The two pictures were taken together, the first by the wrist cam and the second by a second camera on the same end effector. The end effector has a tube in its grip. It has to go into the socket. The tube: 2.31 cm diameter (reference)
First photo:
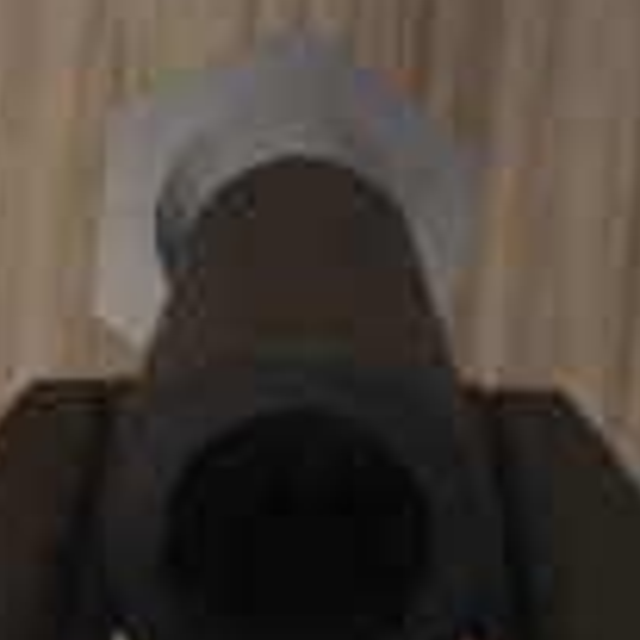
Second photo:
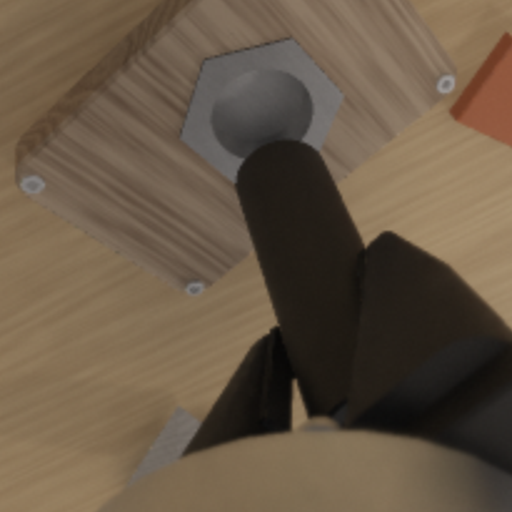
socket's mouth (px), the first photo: [280, 230]
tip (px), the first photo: [300, 274]
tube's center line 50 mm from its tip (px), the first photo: [298, 419]
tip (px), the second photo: [281, 179]
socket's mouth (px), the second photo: [263, 116]
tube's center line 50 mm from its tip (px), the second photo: [339, 324]
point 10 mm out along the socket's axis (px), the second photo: [271, 136]
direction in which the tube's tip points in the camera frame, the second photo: [-0.28, -0.65, 0.71]
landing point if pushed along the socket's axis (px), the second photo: [258, 123]
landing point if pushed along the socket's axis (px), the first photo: [301, 226]

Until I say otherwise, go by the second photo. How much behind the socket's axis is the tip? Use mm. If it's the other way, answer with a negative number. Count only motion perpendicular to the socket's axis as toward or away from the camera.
1

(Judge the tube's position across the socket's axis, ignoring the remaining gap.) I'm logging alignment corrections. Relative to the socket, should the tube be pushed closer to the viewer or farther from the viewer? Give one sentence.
It should be pushed closer to the viewer.

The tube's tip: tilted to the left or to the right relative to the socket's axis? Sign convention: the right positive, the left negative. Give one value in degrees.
0

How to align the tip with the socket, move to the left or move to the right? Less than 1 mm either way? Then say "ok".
right
